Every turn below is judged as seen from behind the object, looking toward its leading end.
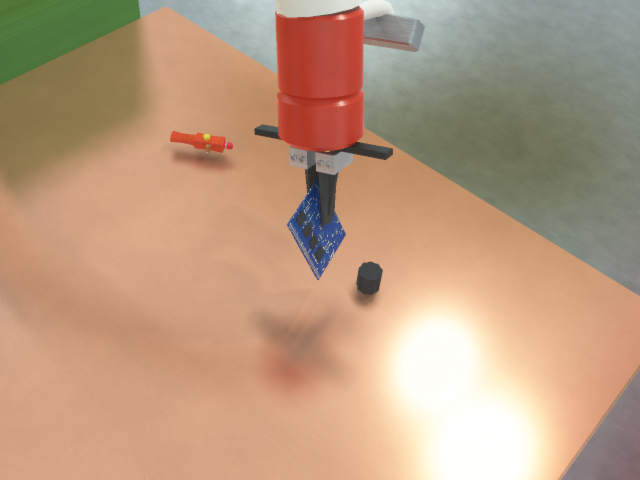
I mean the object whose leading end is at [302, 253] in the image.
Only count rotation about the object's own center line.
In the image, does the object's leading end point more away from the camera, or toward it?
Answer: Toward
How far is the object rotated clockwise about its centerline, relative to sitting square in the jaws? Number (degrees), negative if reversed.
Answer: +11
